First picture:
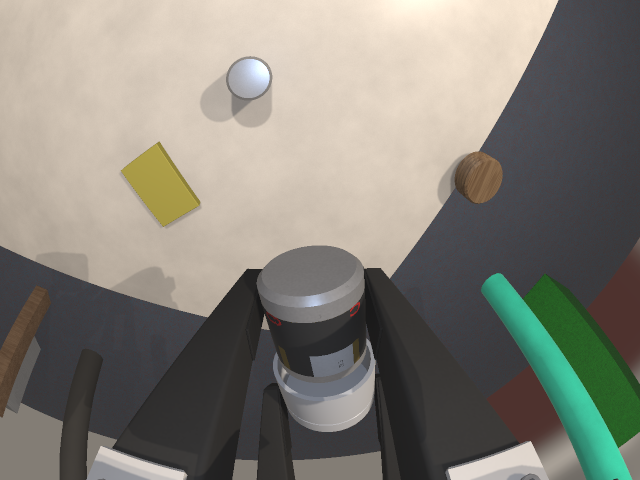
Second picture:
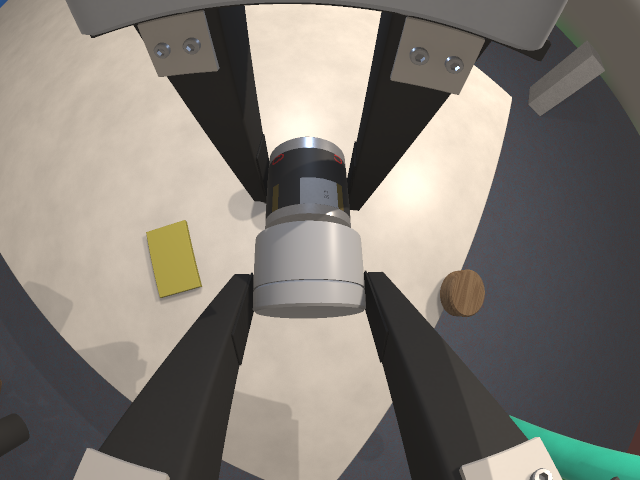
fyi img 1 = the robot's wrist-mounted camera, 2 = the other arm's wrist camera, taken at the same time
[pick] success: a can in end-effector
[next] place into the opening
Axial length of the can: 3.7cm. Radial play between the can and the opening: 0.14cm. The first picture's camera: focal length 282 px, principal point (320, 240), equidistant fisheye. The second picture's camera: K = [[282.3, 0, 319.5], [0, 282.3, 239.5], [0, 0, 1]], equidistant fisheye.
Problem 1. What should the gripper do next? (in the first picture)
Move the can 1 mm toward the viewer. Then push it straight in.
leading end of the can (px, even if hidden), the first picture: (322, 351)
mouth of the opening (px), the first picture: (323, 358)
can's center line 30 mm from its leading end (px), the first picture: (311, 287)
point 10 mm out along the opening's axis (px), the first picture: (320, 340)
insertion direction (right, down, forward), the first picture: [0.11, 0.90, 0.43]
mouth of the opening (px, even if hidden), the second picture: (308, 243)
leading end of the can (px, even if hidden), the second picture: (308, 237)
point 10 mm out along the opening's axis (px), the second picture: (307, 218)
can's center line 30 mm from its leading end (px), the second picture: (307, 171)
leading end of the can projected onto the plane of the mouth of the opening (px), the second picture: (308, 244)
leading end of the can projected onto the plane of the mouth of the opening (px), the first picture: (323, 355)

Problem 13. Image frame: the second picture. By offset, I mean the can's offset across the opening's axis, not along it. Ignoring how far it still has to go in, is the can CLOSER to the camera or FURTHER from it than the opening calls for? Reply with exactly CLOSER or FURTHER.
FURTHER

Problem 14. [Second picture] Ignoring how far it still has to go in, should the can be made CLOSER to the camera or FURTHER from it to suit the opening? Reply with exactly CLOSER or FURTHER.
CLOSER
